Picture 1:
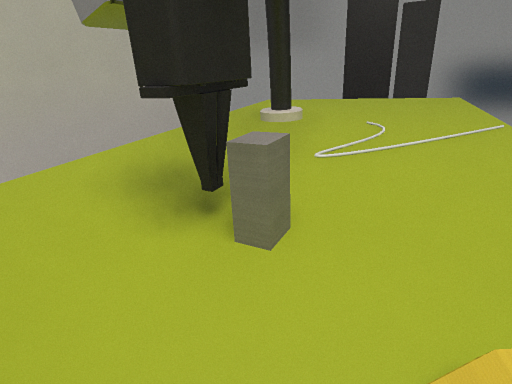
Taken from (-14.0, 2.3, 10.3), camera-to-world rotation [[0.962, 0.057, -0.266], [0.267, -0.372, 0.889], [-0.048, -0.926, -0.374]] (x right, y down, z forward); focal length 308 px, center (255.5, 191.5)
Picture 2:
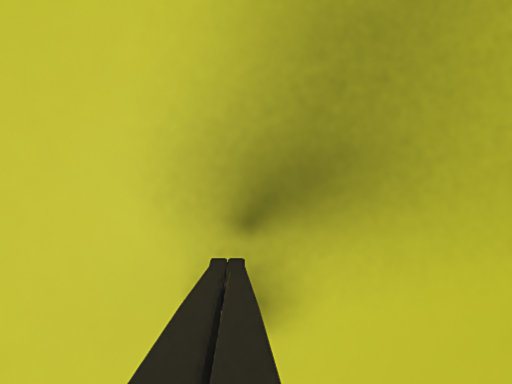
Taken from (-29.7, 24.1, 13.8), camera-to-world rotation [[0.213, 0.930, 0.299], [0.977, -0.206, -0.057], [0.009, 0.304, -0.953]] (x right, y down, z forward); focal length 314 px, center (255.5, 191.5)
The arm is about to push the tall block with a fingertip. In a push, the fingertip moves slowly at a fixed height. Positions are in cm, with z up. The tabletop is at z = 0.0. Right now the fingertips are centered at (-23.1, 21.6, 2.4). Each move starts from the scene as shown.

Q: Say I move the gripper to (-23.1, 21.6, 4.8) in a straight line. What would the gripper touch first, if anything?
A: Nothing

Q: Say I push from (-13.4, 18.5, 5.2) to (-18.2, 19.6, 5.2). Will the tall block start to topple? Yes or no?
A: Yes
